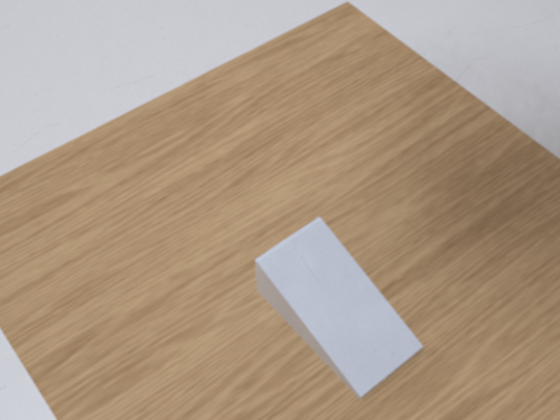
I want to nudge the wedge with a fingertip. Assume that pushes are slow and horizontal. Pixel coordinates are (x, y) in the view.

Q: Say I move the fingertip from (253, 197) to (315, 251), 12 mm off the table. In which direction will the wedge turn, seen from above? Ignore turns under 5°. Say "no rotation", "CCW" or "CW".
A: CW
